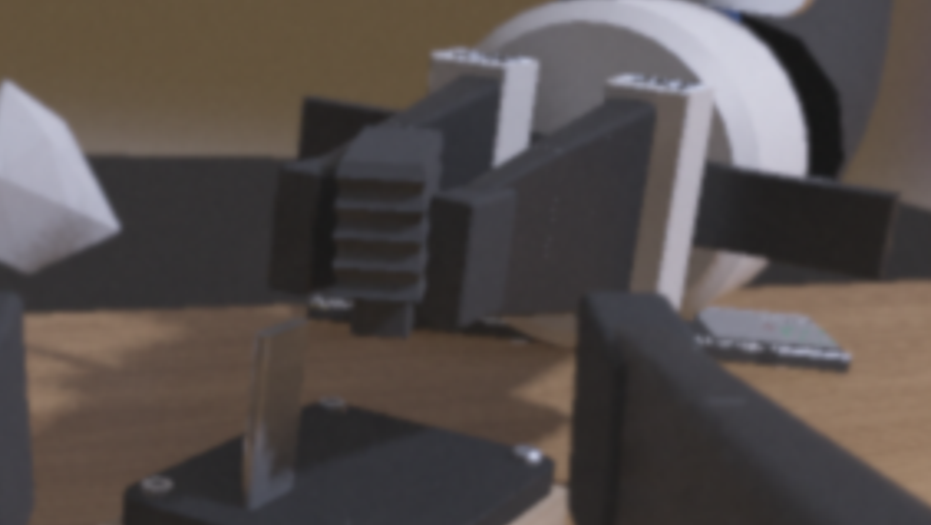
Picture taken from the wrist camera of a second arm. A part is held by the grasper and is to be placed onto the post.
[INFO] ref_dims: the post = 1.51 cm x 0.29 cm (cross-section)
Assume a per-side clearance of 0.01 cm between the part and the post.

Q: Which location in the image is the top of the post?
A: [282, 327]

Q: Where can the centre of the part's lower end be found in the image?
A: [385, 320]

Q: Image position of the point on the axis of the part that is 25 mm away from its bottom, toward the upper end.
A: [392, 169]

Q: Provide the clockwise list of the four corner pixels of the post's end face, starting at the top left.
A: [252, 333], [296, 317], [311, 320], [267, 337]

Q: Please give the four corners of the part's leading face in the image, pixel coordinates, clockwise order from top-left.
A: [364, 302], [419, 305], [408, 340], [349, 336]

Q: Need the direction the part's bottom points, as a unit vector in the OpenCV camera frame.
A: [-0.03, 0.95, 0.30]

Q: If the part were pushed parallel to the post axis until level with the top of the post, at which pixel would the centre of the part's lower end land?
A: [383, 337]

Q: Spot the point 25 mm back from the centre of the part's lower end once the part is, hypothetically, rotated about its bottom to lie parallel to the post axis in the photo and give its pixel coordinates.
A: [403, 169]

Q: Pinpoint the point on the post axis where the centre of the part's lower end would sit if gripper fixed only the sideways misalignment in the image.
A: [284, 310]

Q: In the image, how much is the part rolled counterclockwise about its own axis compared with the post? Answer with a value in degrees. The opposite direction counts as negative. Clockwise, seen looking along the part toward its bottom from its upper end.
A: 20

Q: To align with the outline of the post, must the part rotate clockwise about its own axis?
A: yes

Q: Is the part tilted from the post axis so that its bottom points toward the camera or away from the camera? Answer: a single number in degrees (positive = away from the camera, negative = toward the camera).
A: 1

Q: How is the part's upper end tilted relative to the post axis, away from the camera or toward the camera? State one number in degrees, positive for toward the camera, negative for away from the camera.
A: 1

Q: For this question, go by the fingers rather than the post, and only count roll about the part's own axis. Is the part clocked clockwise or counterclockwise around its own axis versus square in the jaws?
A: counterclockwise

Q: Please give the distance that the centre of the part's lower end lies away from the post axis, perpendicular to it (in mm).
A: 17 mm
